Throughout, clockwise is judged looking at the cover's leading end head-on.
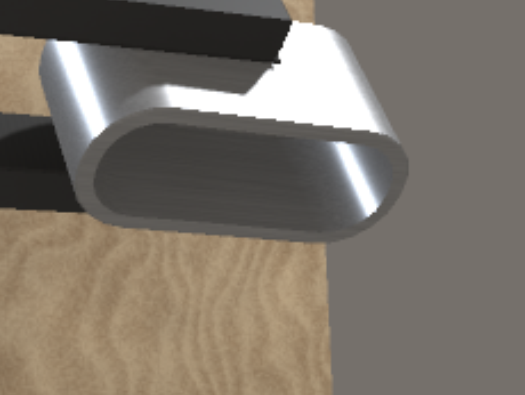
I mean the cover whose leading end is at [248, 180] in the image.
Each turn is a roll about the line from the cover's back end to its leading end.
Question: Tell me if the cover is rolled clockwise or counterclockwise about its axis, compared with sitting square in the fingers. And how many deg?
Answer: clockwise, 2°
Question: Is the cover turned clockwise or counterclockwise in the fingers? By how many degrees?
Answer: clockwise, 2°
